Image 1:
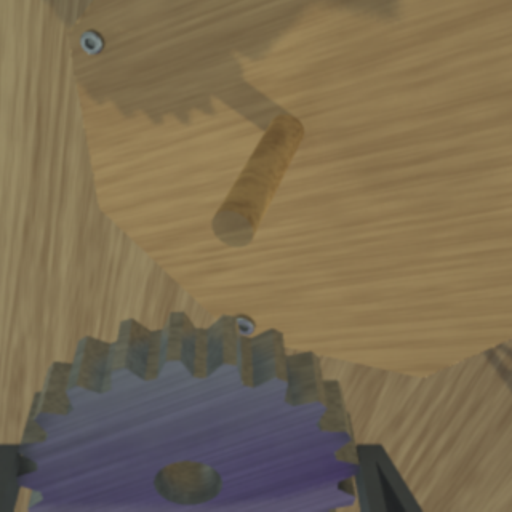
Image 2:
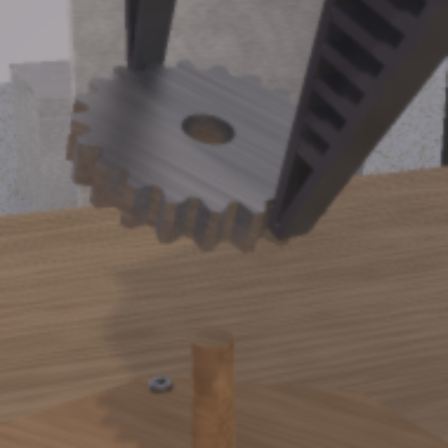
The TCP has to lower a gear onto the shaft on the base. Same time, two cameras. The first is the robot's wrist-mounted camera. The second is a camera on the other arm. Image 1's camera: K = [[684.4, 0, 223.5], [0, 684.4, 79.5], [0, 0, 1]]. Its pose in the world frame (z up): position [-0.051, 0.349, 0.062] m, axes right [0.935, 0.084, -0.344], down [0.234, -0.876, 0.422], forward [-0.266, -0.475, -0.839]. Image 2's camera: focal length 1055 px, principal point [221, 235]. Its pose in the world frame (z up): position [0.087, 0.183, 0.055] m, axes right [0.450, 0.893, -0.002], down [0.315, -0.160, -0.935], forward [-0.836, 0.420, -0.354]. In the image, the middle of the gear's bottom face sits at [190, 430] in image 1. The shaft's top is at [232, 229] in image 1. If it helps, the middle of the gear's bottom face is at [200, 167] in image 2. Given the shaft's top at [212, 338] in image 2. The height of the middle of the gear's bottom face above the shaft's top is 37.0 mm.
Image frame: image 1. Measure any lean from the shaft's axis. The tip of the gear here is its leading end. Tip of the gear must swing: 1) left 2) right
2
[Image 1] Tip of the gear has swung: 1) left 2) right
1
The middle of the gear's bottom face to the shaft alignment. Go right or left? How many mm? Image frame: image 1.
Left, 8.5 mm
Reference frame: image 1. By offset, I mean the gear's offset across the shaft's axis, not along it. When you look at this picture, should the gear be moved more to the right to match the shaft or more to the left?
left
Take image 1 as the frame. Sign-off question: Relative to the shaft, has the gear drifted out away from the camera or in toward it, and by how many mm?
Out away from the camera, 3.9 mm
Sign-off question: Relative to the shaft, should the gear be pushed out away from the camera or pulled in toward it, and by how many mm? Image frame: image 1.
In toward the camera, 3.9 mm
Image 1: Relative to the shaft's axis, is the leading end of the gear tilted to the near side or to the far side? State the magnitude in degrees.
Far side, 8 deg
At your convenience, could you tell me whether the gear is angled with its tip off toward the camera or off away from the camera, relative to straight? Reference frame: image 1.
Away
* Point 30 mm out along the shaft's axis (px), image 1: [166, 349]
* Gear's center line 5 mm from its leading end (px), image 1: [189, 463]
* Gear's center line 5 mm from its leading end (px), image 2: [205, 143]
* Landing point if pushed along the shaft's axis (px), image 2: [201, 360]
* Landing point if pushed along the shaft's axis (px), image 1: [265, 264]
